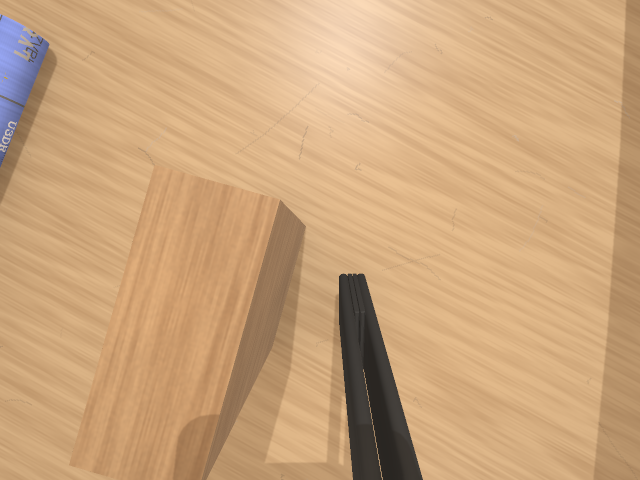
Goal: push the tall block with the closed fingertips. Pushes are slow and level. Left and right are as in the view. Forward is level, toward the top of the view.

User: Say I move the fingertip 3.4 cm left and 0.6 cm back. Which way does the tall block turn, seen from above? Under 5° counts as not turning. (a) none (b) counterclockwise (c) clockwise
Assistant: c
